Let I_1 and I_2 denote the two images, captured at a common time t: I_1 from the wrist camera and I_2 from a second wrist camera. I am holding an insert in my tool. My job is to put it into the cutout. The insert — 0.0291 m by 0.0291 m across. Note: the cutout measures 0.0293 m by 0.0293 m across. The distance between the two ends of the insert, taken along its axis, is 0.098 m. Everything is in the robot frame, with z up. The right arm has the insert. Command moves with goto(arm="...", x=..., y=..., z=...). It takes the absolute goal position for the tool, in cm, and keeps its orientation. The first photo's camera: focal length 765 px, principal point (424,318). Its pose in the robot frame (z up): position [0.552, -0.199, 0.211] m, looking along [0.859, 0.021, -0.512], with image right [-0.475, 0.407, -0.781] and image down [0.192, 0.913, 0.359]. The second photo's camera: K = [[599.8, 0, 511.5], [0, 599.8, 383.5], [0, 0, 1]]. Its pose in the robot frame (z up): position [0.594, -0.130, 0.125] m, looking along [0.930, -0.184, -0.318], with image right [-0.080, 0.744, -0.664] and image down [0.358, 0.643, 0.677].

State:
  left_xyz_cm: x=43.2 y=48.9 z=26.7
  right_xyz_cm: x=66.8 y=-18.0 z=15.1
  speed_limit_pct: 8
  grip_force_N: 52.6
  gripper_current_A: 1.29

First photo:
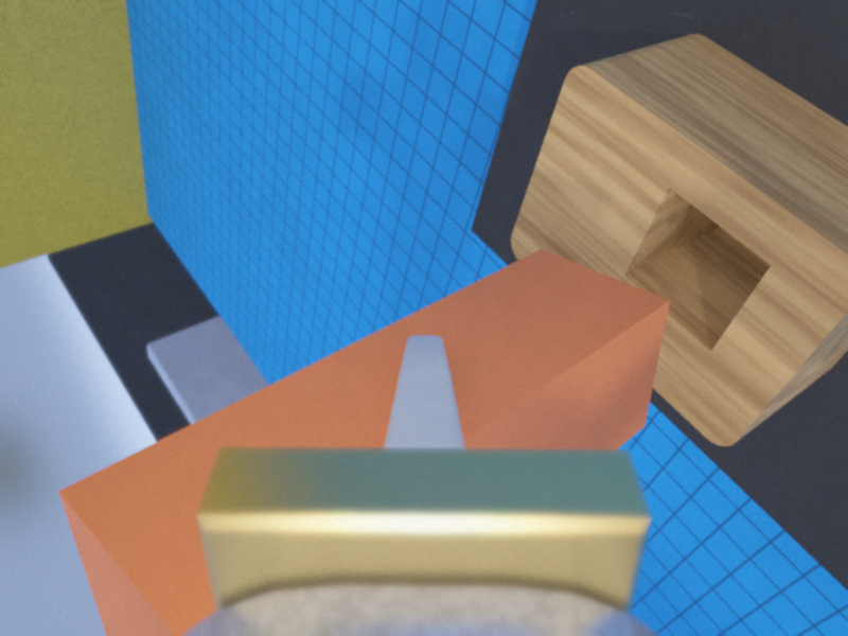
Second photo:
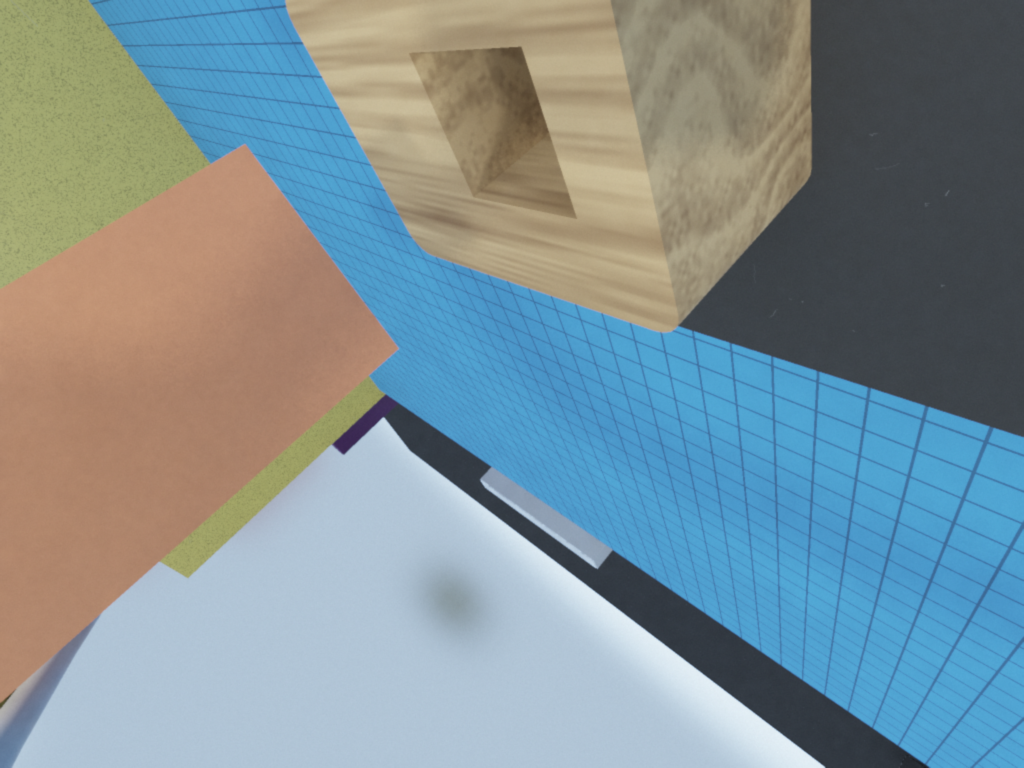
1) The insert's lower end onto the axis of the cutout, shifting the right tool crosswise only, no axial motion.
goto(arm="right", x=67.6, y=-18.1, z=15.1)
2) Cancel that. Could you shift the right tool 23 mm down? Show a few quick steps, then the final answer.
Now at x=66.8 y=-18.0 z=15.1
Move by x=0.0 y=0.0 z=-2.3
x: 66.8 + 0.0 = 66.8
y: -18.0 + 0.0 = -18.0
z: 15.1 - 2.3 = 12.8
Final answer: goto(arm="right", x=66.8, y=-18.0, z=12.8)
